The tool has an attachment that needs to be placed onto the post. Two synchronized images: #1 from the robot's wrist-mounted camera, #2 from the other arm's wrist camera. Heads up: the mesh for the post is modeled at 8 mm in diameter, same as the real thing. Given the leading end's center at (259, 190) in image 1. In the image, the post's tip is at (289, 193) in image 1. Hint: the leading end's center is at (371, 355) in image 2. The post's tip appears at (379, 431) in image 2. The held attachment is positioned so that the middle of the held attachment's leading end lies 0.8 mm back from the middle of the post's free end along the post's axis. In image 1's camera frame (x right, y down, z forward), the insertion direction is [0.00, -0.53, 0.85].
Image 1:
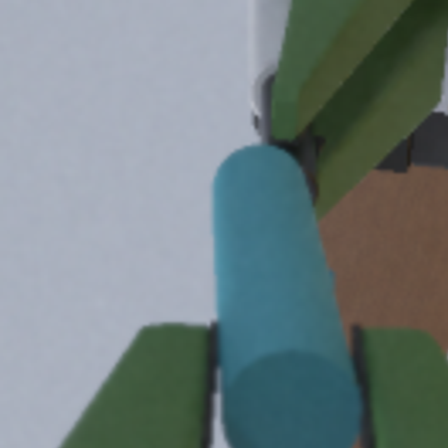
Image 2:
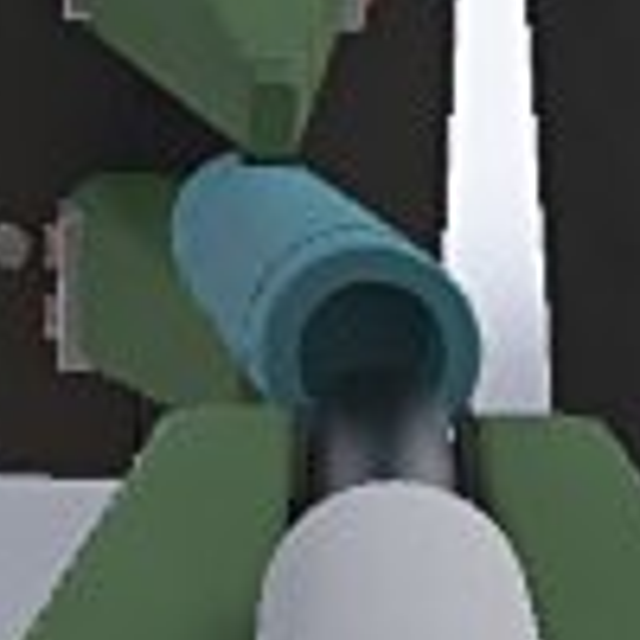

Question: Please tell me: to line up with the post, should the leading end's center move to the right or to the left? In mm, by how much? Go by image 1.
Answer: right, 4.1 mm

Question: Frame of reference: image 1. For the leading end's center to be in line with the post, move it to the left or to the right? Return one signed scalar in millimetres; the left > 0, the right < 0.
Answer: -4.1

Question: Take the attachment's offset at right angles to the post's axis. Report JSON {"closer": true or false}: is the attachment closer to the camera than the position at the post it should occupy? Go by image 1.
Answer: {"closer": true}

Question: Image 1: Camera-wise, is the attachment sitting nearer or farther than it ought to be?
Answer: nearer

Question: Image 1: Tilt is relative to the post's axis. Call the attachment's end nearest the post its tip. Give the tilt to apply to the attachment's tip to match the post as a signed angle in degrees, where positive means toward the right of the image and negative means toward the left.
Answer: +2°
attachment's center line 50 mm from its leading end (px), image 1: (276, 311)
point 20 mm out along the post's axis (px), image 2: (374, 373)

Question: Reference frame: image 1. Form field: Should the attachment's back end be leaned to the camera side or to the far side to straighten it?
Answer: The back end should be leaned 6° to the far side.

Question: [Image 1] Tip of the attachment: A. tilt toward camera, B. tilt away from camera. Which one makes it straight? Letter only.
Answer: A
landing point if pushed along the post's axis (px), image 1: (259, 188)
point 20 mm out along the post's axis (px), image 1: (292, 251)
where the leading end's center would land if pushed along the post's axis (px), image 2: (372, 358)
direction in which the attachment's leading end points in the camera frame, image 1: [-0.03, -0.43, 0.90]

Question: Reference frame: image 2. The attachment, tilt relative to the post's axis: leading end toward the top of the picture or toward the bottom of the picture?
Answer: up

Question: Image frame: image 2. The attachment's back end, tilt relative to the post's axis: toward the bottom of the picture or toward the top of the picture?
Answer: down
